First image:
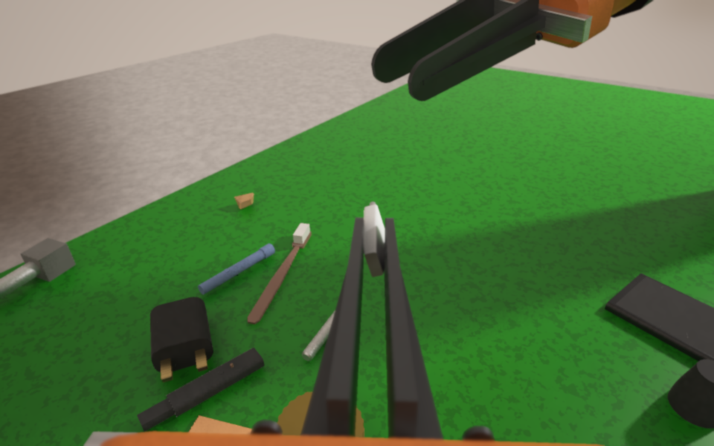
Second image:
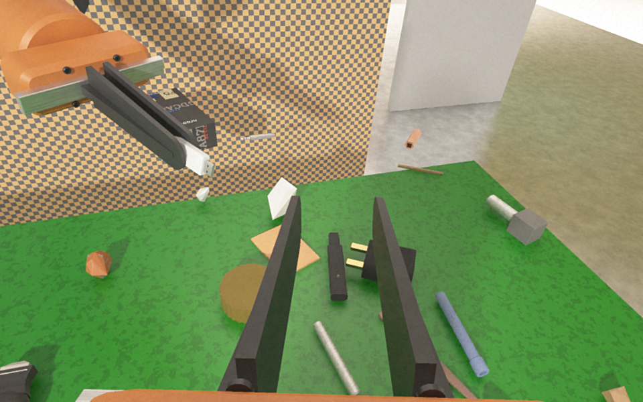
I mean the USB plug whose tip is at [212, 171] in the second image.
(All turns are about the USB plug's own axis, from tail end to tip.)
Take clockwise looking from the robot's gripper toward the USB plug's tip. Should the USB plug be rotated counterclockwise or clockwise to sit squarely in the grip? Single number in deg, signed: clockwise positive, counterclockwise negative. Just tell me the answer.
16
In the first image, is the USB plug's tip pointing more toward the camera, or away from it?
away
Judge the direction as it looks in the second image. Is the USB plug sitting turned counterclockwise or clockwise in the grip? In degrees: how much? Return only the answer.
clockwise, 16 degrees
